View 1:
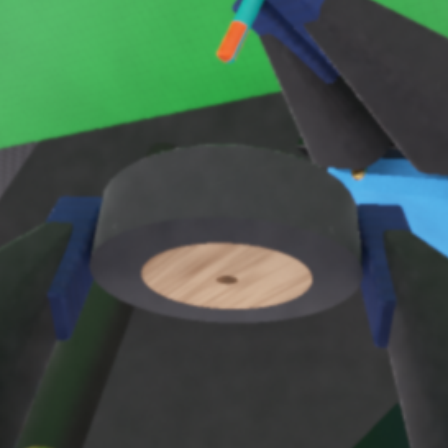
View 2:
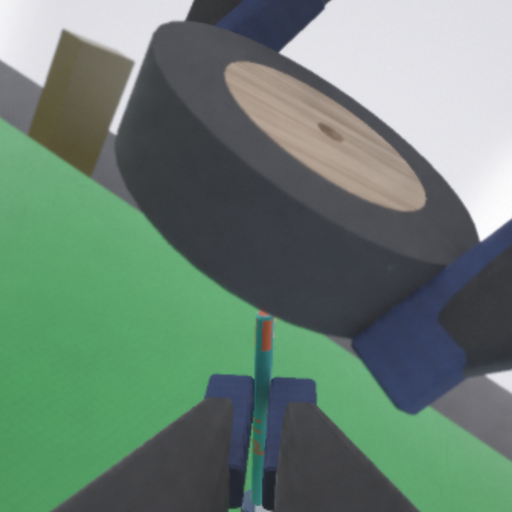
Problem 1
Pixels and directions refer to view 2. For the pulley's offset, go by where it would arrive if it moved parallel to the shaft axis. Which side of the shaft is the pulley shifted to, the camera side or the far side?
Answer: The camera side, 15.1 mm.

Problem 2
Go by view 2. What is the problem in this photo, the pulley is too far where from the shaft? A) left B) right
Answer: B

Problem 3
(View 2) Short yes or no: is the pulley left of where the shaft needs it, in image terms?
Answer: No

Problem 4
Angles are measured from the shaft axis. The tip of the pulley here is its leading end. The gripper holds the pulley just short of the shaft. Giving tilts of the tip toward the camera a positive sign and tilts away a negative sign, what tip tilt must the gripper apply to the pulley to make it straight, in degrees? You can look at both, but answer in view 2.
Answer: +7°

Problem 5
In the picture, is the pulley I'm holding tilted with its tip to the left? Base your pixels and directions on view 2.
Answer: Yes
